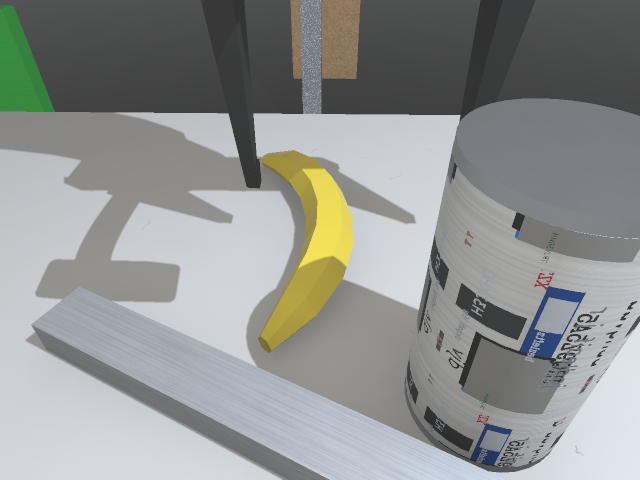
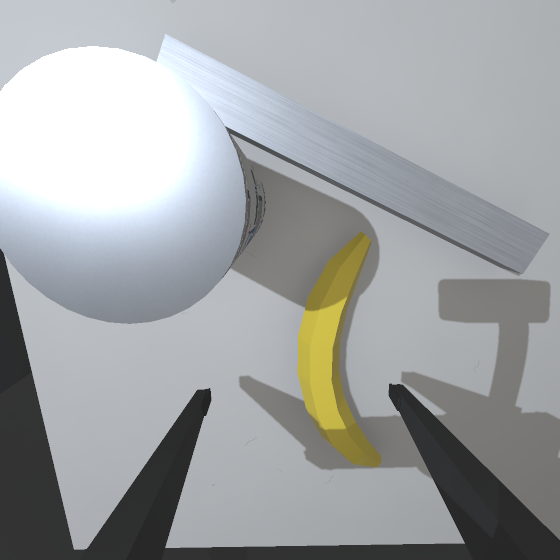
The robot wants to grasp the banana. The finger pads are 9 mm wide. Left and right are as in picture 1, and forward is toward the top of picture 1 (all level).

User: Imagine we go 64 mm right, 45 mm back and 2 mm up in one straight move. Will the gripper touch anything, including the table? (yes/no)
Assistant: no
